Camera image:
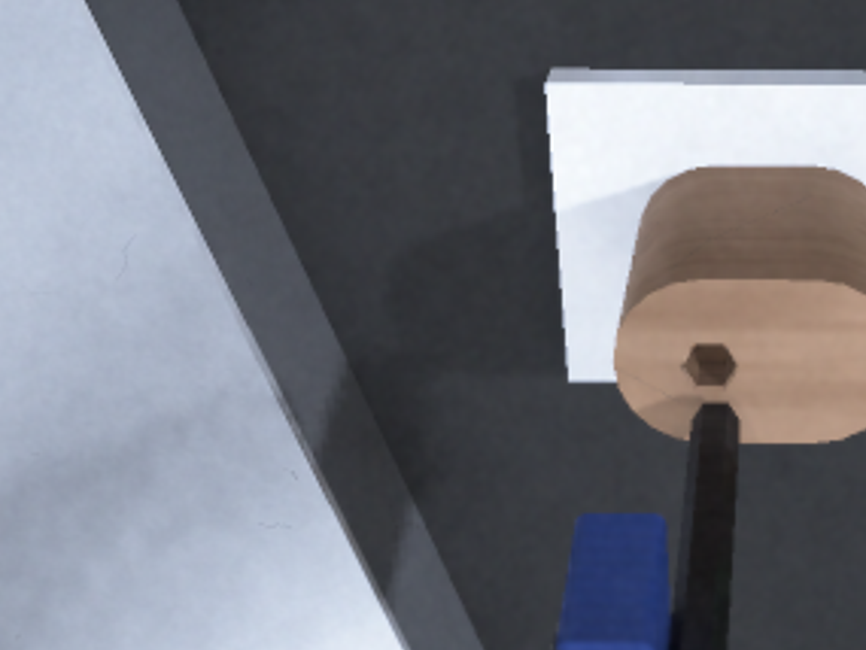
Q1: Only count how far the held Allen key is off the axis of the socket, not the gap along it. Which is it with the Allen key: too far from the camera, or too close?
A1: Too far from the camera, 4.3 mm.

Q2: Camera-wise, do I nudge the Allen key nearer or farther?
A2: nearer

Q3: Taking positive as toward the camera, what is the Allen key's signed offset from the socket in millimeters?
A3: -4.3 mm

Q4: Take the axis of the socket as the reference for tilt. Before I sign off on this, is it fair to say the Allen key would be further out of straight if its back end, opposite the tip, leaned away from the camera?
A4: Yes

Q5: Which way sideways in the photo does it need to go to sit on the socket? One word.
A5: left
